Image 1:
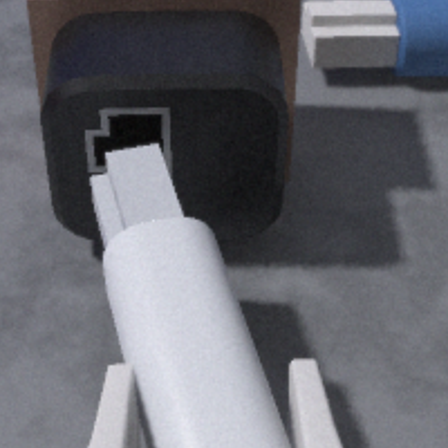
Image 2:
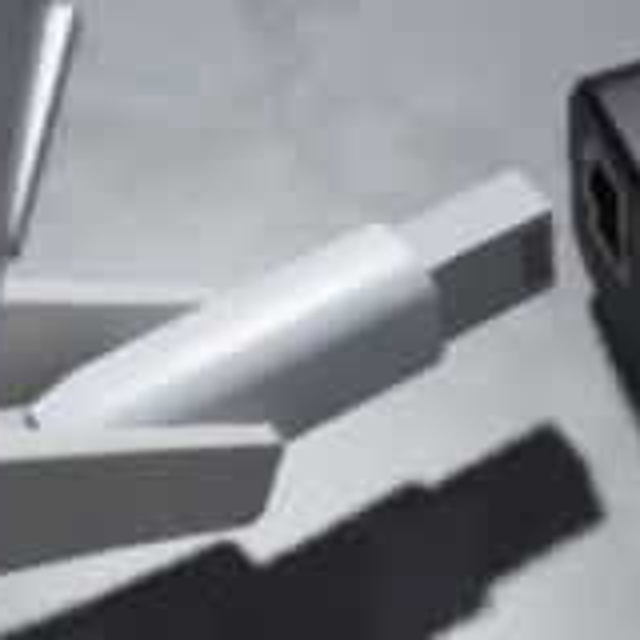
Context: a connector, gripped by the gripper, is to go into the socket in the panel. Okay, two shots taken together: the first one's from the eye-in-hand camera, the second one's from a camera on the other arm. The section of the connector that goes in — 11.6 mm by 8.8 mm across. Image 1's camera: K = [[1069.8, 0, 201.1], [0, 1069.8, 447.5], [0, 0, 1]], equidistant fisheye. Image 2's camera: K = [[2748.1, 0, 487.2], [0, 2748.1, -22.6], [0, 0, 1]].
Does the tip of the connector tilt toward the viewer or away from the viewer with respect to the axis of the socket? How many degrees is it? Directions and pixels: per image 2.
Away, 9 degrees

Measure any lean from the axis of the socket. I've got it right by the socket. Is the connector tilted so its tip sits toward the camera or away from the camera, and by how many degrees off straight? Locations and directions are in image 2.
Tip away from the camera, 9°

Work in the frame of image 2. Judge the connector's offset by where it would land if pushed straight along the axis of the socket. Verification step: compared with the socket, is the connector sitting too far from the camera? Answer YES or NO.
NO

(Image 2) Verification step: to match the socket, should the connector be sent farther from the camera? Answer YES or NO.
YES

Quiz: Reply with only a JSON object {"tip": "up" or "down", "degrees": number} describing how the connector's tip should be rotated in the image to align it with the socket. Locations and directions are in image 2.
{"tip": "down", "degrees": 9}

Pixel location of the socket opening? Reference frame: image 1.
(137,149)

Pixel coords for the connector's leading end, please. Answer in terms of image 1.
(134,182)

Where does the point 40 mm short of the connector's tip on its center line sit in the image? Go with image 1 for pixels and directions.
(210,429)

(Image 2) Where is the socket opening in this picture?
(608,211)

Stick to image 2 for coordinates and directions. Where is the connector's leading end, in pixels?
(536,227)

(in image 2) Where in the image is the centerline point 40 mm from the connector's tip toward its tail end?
(189,404)

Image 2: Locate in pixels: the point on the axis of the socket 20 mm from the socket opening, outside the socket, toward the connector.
(423,268)

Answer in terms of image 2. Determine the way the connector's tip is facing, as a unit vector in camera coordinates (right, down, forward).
[0.84, -0.39, 0.39]

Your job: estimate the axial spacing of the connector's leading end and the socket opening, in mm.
8 mm

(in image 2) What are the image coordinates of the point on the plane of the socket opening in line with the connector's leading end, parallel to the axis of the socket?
(608,205)

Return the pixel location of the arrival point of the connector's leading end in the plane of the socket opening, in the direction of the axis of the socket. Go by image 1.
(136,144)
